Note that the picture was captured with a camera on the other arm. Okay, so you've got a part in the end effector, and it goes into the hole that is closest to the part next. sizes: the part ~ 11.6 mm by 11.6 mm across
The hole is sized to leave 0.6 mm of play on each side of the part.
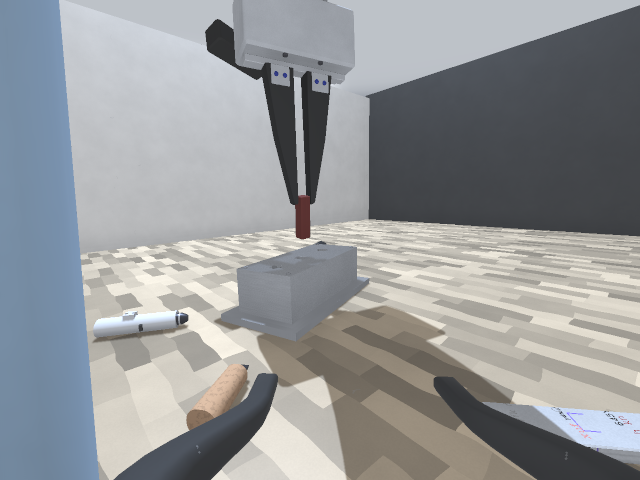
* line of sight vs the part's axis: 73 deg
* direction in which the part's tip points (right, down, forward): [-0.01, 0.95, 0.30]
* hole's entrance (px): (301, 257)
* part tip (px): (303, 237)

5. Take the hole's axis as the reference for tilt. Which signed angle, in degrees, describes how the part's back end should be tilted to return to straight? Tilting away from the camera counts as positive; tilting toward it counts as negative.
+9°

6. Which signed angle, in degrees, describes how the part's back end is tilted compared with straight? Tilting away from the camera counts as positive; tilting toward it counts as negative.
-9°

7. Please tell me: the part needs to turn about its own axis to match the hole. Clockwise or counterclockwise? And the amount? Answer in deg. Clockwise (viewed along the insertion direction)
Hard to tell from this view: somewhere between 7 deg counterclockwise and 47 deg counterclockwise. I'd look again from closer, or from another side.

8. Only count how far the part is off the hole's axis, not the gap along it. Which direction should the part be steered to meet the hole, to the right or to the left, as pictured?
It should be steered to the left.

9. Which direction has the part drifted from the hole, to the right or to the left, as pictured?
It has drifted to the right.

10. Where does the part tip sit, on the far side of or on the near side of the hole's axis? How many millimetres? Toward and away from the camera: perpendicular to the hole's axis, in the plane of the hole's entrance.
Hard to tell from this view: somewhere between 7.0 mm to the near side and 12.0 mm to the far side. A closer look or another angle would help.
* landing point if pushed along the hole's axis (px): (303, 256)
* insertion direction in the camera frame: [0.02, 0.99, 0.16]

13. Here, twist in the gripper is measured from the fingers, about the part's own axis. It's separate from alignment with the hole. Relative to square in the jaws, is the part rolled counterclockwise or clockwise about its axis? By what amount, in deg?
Can't tell exactly from this view: probably between 19 deg clockwise and 21 deg counterclockwise. I'd look again from closer, or from another side.
